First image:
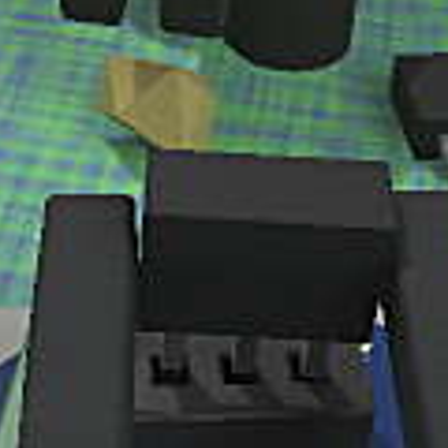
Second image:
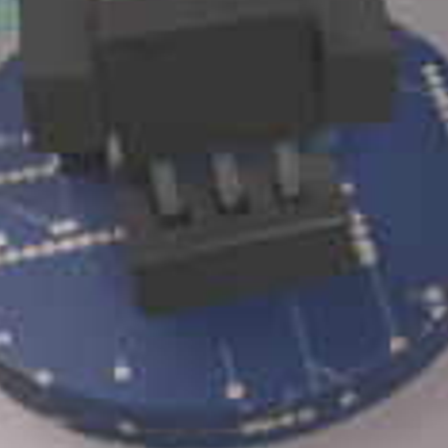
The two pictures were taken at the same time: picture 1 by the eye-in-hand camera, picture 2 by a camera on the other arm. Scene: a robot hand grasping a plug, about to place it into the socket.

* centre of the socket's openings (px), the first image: (239, 368)
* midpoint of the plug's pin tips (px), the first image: (241, 364)
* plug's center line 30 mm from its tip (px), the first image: (270, 187)
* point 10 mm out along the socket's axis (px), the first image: (245, 304)
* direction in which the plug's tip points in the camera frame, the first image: [-0.06, 0.79, 0.61]
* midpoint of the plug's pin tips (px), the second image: (230, 199)
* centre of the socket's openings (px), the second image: (232, 202)
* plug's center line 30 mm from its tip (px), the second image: (198, 4)
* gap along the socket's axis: 0.5 mm
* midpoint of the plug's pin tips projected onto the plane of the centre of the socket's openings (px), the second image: (231, 202)
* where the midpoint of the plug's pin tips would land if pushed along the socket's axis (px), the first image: (241, 368)
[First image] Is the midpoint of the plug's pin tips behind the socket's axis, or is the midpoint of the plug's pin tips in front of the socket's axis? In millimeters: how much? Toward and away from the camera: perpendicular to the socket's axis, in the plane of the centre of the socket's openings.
0.0 mm
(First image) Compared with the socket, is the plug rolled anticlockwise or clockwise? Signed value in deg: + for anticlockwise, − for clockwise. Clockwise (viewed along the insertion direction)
-4.8
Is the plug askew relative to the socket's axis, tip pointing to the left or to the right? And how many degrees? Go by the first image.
left, 2.1 deg
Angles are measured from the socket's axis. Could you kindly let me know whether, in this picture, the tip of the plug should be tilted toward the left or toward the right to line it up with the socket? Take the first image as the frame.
The tip should be tilted toward the right.
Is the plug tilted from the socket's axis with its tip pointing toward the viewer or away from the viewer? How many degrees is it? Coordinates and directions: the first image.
away, 7.8 deg
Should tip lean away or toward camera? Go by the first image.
toward
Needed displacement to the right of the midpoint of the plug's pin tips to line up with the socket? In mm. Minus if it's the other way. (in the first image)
-0.2
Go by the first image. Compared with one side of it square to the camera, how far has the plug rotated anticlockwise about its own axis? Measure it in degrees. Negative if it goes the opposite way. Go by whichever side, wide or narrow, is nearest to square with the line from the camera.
9.4
